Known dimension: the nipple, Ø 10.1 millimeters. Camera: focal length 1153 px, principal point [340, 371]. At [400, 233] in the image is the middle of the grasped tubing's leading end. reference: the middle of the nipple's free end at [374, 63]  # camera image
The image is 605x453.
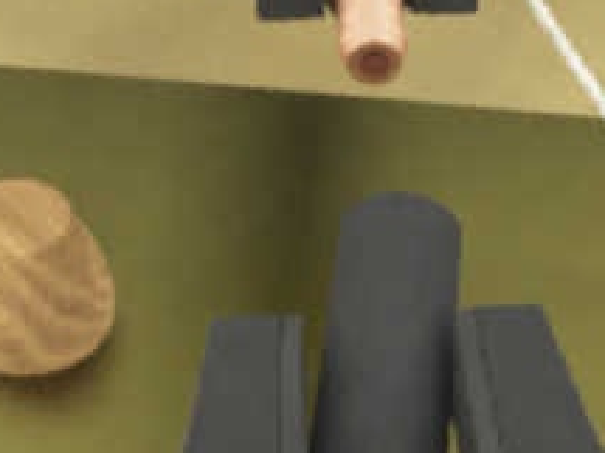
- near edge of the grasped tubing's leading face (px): [397, 189]
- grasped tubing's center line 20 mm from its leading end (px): [388, 355]
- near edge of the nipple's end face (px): [372, 41]
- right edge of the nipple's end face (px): [401, 61]
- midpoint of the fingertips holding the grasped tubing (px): [377, 355]
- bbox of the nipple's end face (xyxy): [347, 41, 401, 85]
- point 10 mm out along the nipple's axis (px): [378, 110]
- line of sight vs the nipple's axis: 39 degrees
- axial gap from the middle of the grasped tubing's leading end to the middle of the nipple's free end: 29.5 mm
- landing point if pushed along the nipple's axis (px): [386, 85]
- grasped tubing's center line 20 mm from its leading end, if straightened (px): [412, 354]
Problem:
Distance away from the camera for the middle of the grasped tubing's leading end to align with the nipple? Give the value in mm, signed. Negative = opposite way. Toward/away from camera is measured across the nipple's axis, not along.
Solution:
-4.1
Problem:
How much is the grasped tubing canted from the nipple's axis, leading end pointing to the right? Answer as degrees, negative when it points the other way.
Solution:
8
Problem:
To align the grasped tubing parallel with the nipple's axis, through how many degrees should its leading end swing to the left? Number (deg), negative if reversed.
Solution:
8
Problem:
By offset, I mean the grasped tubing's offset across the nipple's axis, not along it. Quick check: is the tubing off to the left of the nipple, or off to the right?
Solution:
It's off to the right.
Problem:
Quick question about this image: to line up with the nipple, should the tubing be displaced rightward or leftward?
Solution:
It should be displaced leftward.
